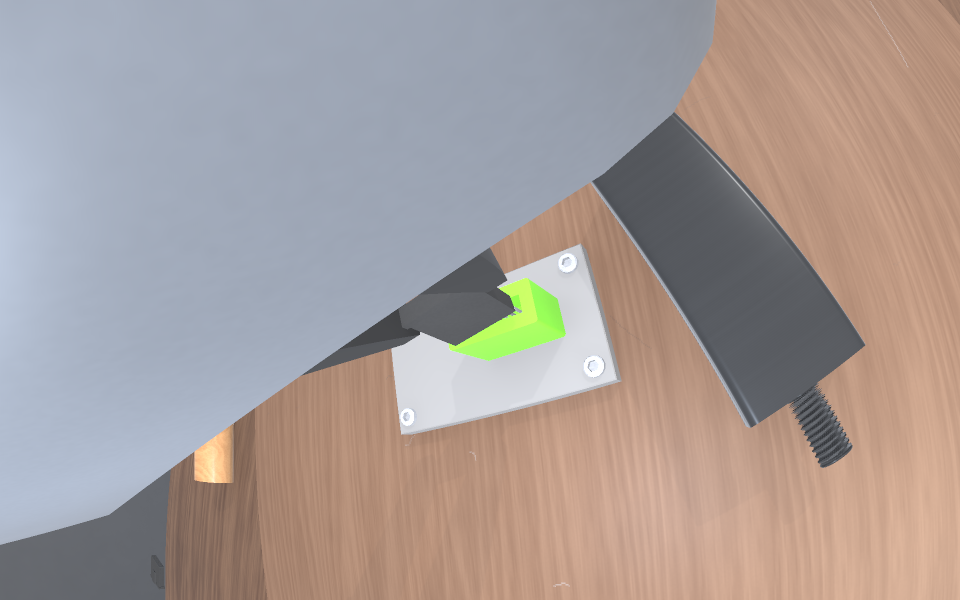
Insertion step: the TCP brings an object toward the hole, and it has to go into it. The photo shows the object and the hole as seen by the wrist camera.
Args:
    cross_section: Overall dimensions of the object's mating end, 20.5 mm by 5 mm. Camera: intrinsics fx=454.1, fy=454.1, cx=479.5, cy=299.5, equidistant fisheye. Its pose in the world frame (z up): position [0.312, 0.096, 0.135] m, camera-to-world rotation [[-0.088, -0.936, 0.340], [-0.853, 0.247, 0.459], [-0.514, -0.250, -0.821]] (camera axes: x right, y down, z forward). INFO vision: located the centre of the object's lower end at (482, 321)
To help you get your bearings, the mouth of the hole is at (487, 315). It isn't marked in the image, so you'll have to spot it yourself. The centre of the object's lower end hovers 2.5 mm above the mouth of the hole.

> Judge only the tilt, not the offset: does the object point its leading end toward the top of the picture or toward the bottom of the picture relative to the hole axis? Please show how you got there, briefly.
Leading end at (482, 321)
20 mm back along its center line: (437, 298)
If it were straight, that would be at (440, 304)
The difference has a component of 4.3 px toward the top of the picture
At about 4.16 px/mm, that's 4.3 / 4.16 = 1.0 mm
Its tail end leans asin(1.0 / 20) = 3° that way, so its leading end points toward the bottom of the picture
So: down
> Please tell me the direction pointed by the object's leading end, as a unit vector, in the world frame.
[-0.09, -0.04, -1.00]
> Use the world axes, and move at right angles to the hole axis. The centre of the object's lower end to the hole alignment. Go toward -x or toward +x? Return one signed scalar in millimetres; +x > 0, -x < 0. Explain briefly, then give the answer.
Move toward the bottom of the picture ≈ -2.2 mm, along [-0.84, 0.55, 0.00]
Move away from the viewer ≈ 1.0 mm, along [0.55, 0.84, 0.00]
x: -2.2 × -0.84 + 1.0 × 0.55 = 2.4 mm
So: +2.4
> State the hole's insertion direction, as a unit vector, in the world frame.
[0.00, 0.00, -1.00]
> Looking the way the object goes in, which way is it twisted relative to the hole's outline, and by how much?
Counterclockwise, 10°
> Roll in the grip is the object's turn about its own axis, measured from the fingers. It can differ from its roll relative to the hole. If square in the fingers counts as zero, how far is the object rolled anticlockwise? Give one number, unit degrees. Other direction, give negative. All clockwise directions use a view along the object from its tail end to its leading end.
0
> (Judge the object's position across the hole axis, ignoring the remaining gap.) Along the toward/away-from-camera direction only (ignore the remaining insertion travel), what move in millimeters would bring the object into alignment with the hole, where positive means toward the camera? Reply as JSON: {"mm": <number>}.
{"mm": -1.0}
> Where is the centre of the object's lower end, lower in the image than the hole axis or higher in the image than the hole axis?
lower
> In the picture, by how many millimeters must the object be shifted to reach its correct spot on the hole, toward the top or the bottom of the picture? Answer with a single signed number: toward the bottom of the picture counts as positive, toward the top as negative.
-2.2 mm
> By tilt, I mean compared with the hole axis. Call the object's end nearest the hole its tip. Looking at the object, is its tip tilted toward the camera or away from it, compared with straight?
toward
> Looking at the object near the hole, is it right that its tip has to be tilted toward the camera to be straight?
No
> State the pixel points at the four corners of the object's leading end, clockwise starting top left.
(452, 331), (510, 296), (516, 311), (456, 346)
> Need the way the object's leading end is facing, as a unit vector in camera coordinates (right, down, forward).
[0.55, 0.32, 0.77]
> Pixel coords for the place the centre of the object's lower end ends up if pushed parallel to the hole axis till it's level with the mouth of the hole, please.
(487, 323)
